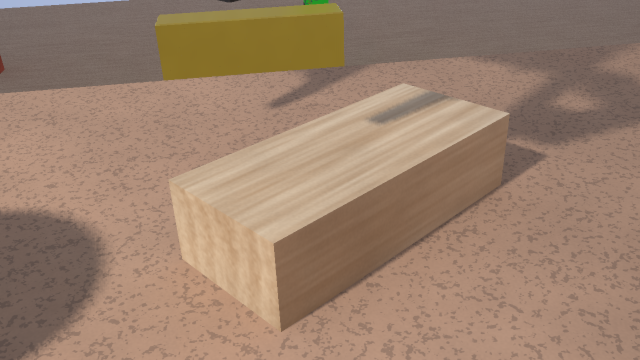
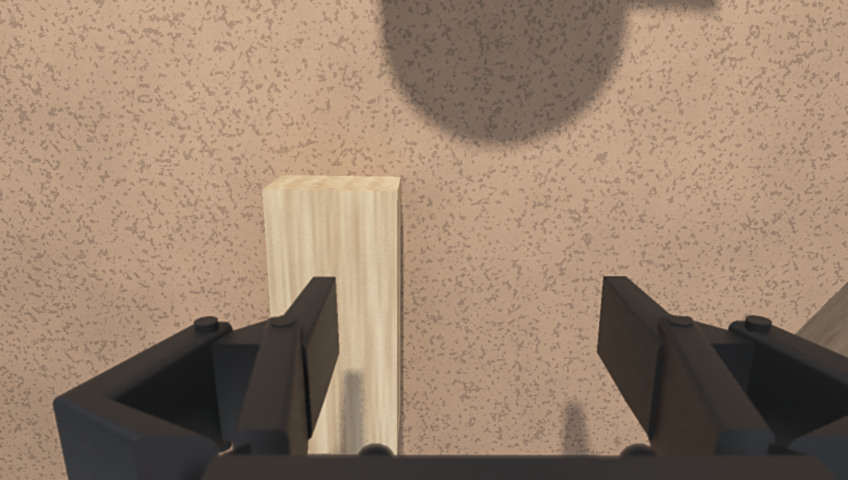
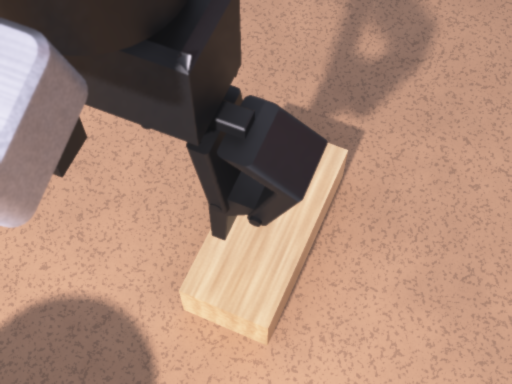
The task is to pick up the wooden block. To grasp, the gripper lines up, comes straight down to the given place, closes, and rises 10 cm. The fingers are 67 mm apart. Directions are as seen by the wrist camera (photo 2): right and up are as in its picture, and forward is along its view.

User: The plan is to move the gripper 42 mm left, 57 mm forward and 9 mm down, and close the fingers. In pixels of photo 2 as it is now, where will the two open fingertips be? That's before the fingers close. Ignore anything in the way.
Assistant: [242, 320] and [432, 320]

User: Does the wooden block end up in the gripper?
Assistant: Yes.
